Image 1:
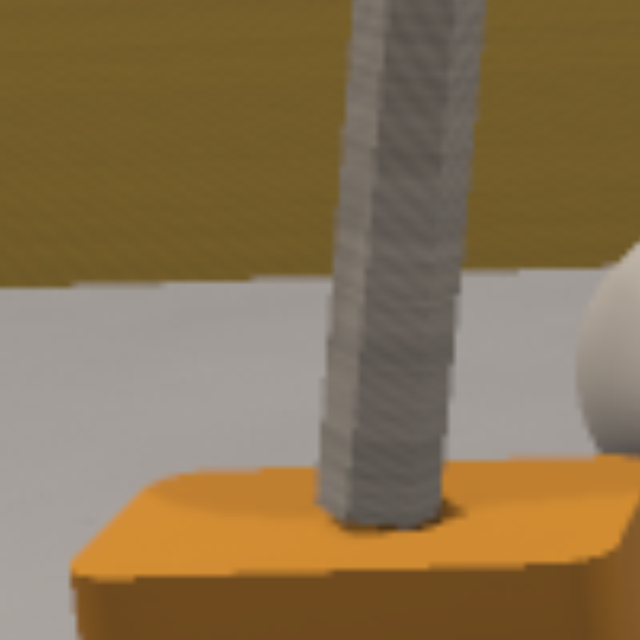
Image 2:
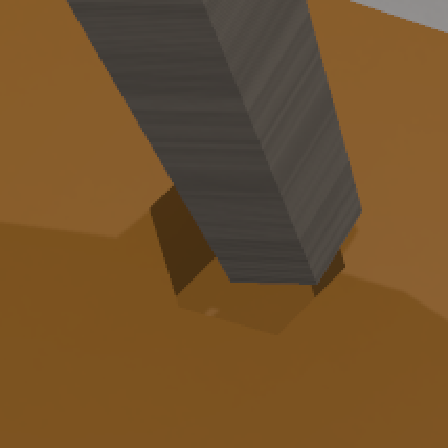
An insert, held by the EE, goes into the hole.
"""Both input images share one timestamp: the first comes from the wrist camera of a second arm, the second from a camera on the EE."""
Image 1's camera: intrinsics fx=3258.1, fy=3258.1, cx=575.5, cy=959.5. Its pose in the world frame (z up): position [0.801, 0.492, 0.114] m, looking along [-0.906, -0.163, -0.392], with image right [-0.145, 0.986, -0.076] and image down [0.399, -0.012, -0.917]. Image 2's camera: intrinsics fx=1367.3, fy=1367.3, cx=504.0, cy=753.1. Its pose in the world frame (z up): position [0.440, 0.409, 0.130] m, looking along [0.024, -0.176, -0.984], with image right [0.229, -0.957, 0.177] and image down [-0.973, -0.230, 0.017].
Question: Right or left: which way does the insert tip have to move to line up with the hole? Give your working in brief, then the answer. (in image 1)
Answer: Leading end at (377, 509), hole at (397, 515)
Gap along the axis ≈ 1.3 mm
Pushed straight in, it lands at (378, 522)
Its miss has a component of 19.3 px left
Scale that way ≈ 9.57 px/mm
Offset = 19.3 / 9.57 = 2.0 mm
Answer: Right
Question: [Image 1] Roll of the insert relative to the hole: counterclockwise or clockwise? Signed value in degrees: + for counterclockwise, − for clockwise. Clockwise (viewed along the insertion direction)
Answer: 12
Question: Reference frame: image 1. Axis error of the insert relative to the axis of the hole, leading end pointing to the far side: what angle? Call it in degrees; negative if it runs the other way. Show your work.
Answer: If it were straight, the insert would be seen about 75° from end-on
It's seen about 74° from end-on
Its rear end leans 75 - 74 = 1° to the near side, so its leading end points to the far side
Answer: 1
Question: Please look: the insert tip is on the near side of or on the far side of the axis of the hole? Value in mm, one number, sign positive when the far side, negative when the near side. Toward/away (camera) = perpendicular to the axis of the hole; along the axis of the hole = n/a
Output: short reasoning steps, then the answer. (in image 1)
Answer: Image 1: leading end at (377, 509), hole at (397, 515)
Image 2: leading end at (276, 208), hole at (248, 238)
Let g be the gap along the axis, d the offset away from image 1's camera, and s the offset to the right in image 1
s ≈ -2.0 mm
In image 1 it looks 0.8 mm out along the axis: 0.97 g + 0.26 d = 0.8
In image 2 it looks 2.2 mm out along the axis: 0.33 g - 0.94 d + 0.02 s = 2.2
Solving: g = 1.3 mm, d = -1.9 mm
Answer: -1.9
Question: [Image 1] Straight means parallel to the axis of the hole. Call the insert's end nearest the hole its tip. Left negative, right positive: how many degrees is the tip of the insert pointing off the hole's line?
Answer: -10°
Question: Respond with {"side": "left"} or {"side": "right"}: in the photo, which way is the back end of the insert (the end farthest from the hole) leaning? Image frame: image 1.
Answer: {"side": "right"}
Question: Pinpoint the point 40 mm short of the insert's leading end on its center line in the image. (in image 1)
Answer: (409, 120)
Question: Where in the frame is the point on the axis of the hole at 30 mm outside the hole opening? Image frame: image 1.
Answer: (368, 228)
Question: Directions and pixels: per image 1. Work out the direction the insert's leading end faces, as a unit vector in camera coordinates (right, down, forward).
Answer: [-0.11, 0.91, 0.39]
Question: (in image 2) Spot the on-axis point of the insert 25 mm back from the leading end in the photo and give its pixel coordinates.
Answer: (201, 31)
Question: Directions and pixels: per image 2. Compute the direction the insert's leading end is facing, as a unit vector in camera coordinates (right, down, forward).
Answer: [0.00, 0.00, 1.00]
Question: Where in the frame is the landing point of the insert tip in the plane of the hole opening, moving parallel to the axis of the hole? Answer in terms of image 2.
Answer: (275, 215)
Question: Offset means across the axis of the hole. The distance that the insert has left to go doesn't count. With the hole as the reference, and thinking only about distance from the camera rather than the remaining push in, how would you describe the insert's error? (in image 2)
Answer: Further from the camera than the target
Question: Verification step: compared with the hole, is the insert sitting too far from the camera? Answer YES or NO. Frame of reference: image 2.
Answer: YES
